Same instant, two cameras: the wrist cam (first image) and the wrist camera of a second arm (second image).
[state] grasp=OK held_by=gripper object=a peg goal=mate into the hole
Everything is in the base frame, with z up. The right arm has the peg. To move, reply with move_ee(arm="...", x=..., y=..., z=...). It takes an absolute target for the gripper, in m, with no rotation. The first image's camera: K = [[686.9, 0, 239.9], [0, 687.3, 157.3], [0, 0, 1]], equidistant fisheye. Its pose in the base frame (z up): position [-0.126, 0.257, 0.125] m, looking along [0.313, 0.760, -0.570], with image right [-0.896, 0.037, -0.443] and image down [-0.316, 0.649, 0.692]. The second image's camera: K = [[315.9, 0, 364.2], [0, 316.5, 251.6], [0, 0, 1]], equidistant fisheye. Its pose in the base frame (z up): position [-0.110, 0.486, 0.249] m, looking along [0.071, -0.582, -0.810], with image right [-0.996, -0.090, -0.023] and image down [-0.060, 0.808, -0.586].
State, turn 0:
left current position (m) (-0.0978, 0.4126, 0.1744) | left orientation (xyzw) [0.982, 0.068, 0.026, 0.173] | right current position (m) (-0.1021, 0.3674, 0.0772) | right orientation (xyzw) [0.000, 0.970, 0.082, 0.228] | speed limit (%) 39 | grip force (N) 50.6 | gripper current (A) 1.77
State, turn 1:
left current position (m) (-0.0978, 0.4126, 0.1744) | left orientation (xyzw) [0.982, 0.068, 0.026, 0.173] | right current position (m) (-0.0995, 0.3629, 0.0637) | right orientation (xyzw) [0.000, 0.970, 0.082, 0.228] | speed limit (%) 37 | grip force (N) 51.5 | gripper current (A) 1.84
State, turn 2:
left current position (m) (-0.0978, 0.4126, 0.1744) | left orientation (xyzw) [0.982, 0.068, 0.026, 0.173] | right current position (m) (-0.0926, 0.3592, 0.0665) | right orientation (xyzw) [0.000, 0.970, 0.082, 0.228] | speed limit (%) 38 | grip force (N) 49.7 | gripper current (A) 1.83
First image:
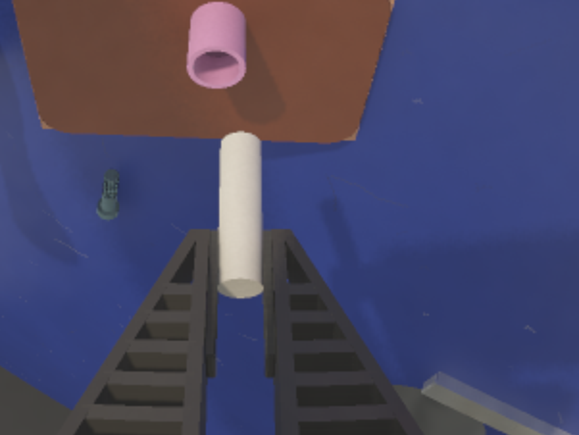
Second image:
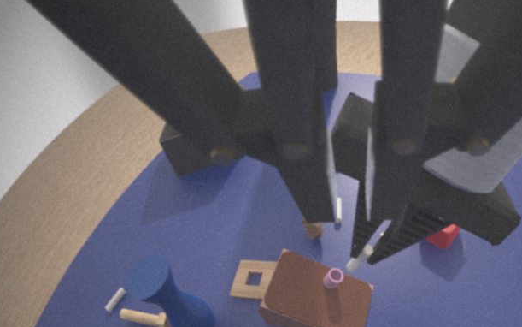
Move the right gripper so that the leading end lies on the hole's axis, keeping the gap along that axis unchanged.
move_ee(arm="right", x=-0.0879, y=0.3585, z=0.0688)
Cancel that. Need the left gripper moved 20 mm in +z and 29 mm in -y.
move_ee(arm="left", x=-0.0978, y=0.3836, z=0.1944)
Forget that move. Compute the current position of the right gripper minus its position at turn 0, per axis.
(0.0095, -0.0082, -0.0107)
